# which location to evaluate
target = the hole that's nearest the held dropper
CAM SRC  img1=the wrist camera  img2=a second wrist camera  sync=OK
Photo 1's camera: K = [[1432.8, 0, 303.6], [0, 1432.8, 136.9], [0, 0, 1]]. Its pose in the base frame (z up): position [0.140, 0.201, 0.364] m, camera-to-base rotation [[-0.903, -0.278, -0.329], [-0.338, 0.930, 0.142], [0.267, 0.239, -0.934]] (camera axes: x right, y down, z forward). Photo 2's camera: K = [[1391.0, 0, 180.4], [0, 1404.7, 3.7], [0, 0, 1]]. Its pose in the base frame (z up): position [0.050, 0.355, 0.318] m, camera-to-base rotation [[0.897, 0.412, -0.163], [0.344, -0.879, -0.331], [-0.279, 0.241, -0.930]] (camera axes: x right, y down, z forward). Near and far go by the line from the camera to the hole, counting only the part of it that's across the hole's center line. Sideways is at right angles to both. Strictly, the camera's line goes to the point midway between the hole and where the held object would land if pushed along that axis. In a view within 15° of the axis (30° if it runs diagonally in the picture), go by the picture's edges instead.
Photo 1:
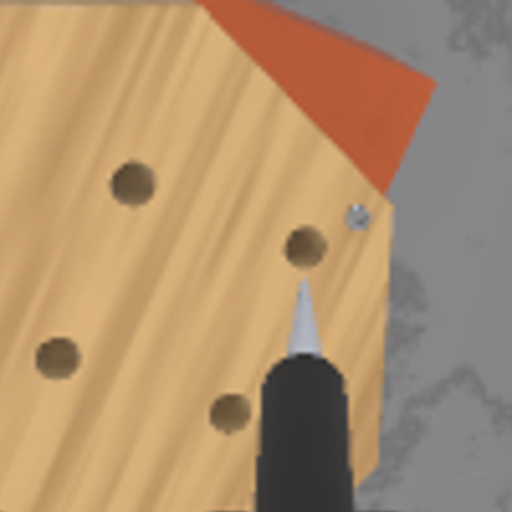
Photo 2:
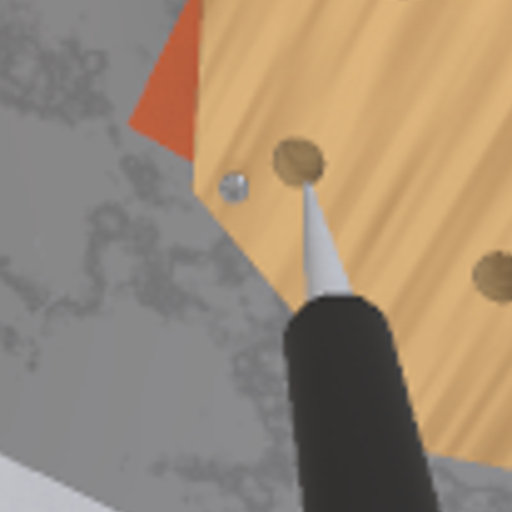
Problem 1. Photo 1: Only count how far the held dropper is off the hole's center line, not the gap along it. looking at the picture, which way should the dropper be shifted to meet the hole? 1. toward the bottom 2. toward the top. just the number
2

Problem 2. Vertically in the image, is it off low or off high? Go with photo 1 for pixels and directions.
Low

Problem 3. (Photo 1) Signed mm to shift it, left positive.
-4 mm

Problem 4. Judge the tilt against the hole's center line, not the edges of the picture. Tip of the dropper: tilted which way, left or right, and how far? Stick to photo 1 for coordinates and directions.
15° to the right

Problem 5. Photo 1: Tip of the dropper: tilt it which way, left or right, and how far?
15° to the left
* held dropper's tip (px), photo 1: (304, 282)
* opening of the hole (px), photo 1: (305, 247)
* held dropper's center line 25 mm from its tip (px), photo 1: (304, 333)
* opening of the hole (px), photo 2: (298, 163)
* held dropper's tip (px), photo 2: (307, 186)
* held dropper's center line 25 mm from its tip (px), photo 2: (320, 255)
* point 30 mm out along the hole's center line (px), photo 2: (256, 234)
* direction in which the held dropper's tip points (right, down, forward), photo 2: [0.01, -0.25, 0.97]
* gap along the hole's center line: 14 mm
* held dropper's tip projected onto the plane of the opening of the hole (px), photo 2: (324, 154)
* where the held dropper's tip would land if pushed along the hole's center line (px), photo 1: (284, 258)
